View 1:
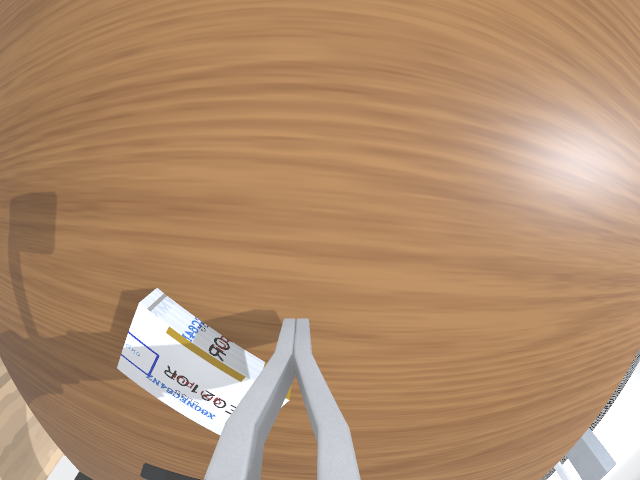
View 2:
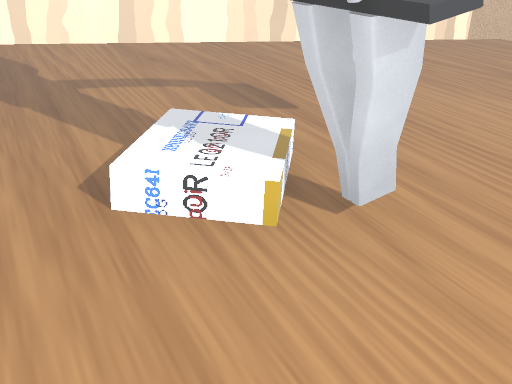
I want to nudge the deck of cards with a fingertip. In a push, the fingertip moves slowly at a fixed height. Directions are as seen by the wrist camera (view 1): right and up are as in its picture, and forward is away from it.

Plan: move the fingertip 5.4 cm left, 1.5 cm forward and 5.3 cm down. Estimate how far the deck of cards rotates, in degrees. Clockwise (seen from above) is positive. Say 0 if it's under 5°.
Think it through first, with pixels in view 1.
The push goes from [297, 332] to [218, 395].
In view 1, it goes mostly left.
The center of mass is at [196, 377].
The push's line passes below the center of mass.
Pushing left, below the center of mass, turns it clockwise.
Answer: 36
